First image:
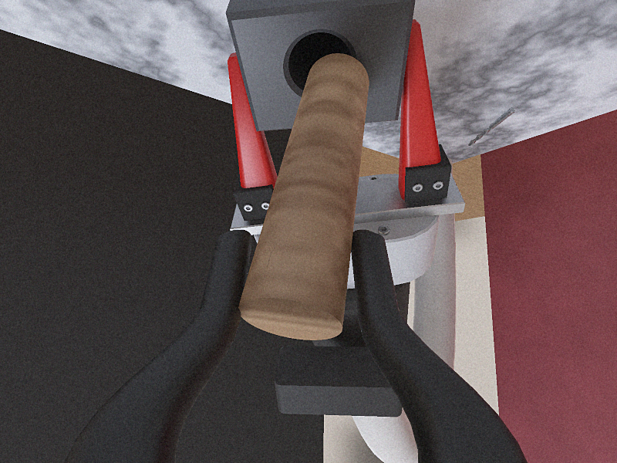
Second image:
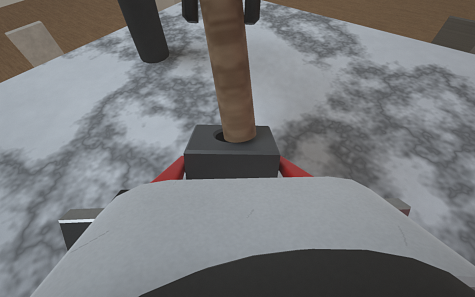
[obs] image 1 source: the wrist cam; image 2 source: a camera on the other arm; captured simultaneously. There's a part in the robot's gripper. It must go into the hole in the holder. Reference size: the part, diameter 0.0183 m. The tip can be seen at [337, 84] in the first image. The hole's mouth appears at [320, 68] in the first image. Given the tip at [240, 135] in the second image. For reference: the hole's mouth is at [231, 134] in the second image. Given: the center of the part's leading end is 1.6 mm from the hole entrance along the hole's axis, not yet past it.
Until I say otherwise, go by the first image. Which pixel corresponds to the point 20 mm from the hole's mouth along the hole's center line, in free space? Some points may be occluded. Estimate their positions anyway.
[321, 109]

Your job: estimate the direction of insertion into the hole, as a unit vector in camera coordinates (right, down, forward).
[0.01, -0.81, 0.59]

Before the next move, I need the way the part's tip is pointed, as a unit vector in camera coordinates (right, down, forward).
[0.17, -0.80, 0.57]

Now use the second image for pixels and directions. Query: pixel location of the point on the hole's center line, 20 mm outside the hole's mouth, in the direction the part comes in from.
[231, 100]

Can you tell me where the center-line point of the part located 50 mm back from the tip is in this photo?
[226, 36]

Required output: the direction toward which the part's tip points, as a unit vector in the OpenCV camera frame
[0.13, 0.88, 0.45]

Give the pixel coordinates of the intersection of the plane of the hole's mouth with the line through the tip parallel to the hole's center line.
[240, 137]

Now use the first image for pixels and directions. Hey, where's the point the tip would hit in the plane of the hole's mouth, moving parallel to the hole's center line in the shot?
[337, 81]

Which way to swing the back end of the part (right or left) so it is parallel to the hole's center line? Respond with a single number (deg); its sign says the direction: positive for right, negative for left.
9

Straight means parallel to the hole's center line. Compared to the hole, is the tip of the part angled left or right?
Right.

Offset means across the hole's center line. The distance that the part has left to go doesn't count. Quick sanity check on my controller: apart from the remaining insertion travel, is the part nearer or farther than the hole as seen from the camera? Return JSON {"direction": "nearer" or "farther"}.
{"direction": "farther"}
